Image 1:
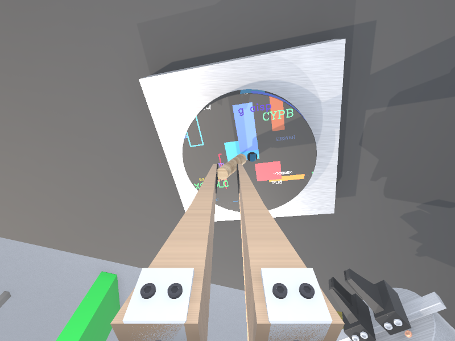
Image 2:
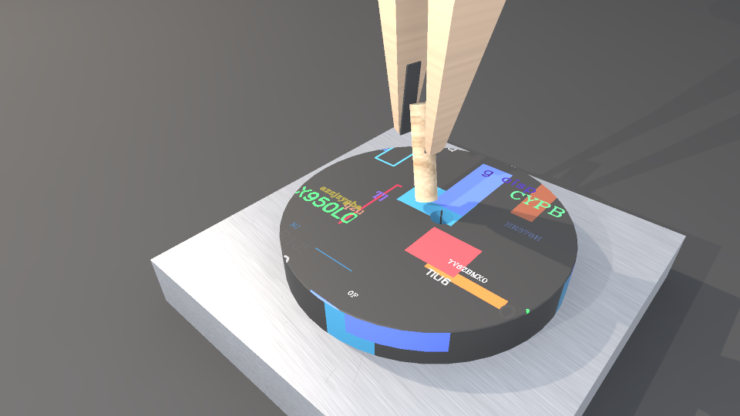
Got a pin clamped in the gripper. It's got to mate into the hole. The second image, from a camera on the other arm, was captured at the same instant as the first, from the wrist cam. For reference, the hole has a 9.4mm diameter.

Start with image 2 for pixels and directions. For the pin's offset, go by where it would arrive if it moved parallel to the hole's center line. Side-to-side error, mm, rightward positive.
-7 mm
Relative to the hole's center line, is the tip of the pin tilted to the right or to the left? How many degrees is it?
7° right
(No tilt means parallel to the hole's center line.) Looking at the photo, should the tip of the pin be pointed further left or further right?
It should be pointed further left.
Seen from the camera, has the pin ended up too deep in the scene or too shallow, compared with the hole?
Too deep
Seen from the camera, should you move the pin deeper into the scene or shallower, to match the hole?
Shallower
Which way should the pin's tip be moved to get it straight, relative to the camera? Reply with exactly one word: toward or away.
away
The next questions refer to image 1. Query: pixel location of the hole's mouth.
(252, 156)
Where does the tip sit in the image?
(241, 158)
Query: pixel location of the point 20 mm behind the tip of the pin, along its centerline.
(232, 165)
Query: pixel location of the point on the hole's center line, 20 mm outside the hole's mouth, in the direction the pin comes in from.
(251, 168)
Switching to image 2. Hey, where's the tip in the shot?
(426, 199)
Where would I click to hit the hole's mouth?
(441, 217)
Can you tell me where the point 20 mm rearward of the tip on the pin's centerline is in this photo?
(423, 151)
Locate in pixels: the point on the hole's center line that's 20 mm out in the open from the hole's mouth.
(445, 175)
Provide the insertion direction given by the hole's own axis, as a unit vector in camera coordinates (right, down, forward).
[0.01, 0.80, 0.60]
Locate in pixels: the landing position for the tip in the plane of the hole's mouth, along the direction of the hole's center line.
(426, 207)
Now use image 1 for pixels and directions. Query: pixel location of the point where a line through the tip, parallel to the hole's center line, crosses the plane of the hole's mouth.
(241, 156)
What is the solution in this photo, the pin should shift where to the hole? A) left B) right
B
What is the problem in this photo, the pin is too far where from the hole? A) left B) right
A
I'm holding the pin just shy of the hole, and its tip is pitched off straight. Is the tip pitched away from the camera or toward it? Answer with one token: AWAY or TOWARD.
AWAY
